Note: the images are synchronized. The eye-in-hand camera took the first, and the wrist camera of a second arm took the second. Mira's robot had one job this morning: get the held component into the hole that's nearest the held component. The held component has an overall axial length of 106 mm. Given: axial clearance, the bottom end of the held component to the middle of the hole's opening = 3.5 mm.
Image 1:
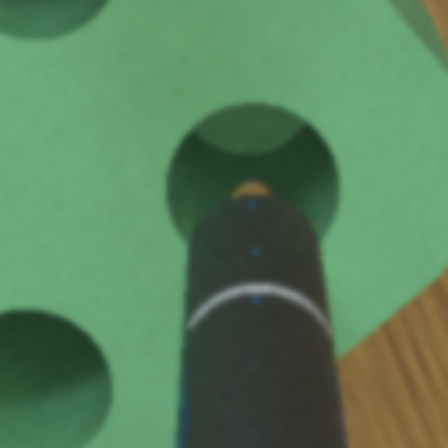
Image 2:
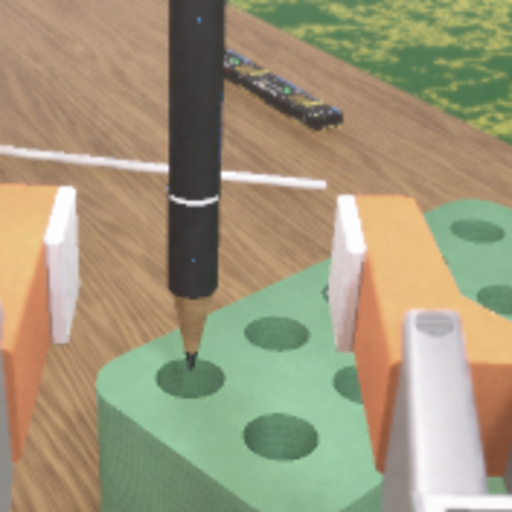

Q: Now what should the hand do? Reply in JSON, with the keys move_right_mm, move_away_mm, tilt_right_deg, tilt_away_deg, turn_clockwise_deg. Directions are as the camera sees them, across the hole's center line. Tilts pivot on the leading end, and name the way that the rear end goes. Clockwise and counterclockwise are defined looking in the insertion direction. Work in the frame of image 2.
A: {"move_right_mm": -0.2, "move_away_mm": 1.6, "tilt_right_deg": 0, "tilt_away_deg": 0, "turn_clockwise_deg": 0}
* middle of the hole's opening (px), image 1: [252, 190]
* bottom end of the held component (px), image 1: [251, 184]
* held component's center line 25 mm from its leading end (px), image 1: [254, 273]
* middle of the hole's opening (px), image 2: [190, 377]
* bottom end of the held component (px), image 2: [191, 369]
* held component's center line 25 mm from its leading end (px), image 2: [192, 273]
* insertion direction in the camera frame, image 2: [-0.02, 0.89, 0.46]
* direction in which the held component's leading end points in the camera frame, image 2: [-0.02, 0.89, 0.46]
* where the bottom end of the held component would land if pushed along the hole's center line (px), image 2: [191, 381]
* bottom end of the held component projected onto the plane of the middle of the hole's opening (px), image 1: [251, 173]
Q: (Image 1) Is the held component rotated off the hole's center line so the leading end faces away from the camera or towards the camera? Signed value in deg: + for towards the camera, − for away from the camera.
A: 0
